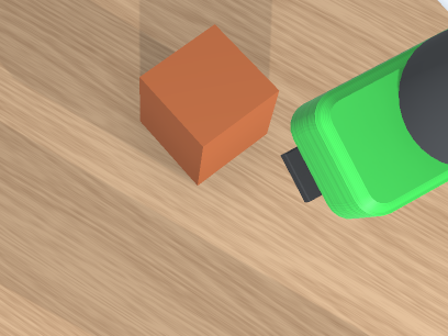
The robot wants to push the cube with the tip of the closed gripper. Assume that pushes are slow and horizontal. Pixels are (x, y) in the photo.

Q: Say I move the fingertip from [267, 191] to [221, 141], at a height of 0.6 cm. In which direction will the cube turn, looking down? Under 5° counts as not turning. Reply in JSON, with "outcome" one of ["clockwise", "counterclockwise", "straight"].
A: {"outcome": "straight"}
